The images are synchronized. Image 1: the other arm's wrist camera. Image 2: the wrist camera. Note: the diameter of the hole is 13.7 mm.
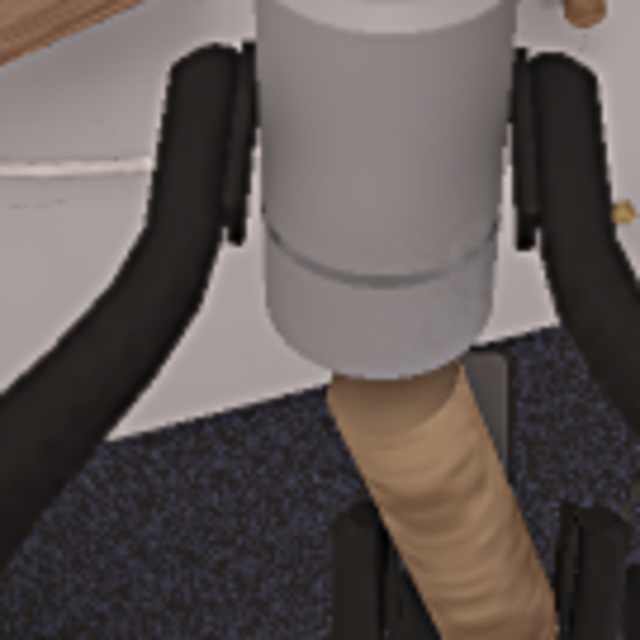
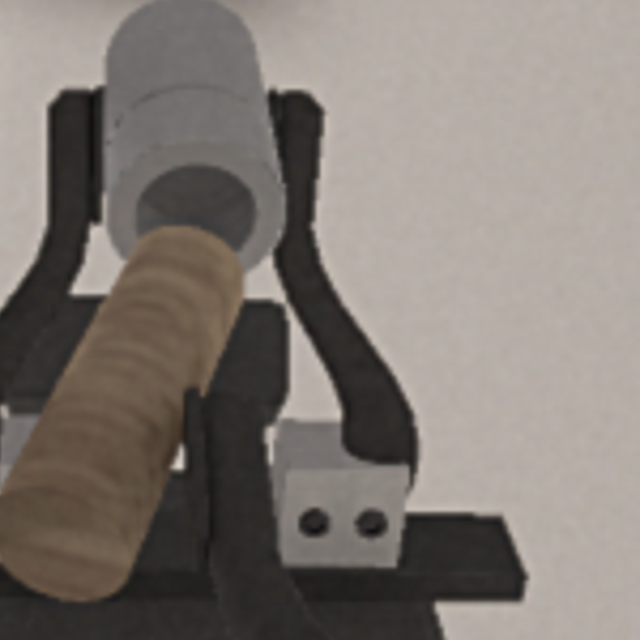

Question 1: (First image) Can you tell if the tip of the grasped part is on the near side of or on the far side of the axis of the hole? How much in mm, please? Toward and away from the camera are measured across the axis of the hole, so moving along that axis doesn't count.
0.3 mm to the near side
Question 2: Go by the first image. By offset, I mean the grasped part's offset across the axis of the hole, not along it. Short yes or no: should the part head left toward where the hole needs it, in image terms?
Yes
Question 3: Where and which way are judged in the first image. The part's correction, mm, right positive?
-1.5 mm
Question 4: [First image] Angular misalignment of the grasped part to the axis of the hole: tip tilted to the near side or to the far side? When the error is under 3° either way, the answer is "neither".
neither
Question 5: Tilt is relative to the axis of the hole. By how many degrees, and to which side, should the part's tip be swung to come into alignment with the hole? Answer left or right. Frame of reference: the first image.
18 degrees, right
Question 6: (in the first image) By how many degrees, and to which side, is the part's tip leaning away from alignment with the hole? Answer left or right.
18 degrees, left
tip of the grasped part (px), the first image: [392, 380]
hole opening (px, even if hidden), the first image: [379, 293]
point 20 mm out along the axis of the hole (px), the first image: [375, 441]
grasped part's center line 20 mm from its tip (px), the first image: [450, 510]
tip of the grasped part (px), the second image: [186, 277]
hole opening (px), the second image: [195, 217]
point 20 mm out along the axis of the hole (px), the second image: [205, 328]
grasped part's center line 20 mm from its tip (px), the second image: [130, 394]
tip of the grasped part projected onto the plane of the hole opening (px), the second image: [182, 219]
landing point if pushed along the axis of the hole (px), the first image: [395, 296]
